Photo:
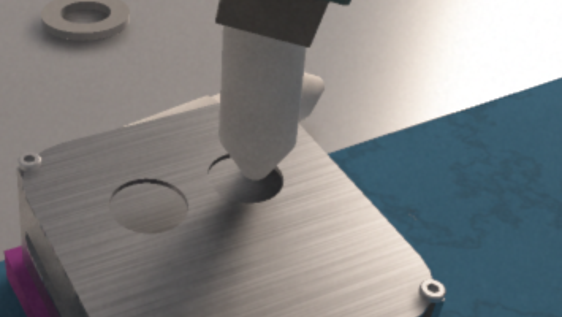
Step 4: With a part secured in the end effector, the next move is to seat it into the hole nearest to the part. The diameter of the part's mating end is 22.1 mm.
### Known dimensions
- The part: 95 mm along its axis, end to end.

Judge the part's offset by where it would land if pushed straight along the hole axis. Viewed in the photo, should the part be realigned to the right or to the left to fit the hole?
Left

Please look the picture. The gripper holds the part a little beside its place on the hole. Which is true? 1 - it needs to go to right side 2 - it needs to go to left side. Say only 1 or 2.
2

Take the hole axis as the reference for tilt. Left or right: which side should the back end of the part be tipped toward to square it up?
Right

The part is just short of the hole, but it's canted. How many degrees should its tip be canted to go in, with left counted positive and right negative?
+3°

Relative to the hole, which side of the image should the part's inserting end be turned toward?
Left
